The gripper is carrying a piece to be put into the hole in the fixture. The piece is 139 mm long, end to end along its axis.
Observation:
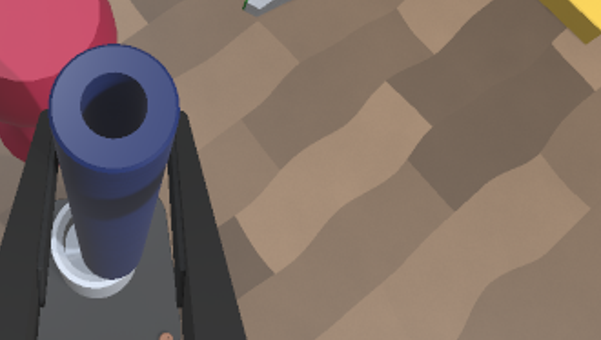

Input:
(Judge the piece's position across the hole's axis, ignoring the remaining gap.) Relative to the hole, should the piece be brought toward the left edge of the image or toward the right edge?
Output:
It should be brought toward the left edge.

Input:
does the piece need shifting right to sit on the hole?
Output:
no

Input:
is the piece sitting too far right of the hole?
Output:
yes

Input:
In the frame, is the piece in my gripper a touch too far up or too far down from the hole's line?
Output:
down

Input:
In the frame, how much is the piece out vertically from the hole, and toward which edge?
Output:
2.4 mm, toward the bottom edge
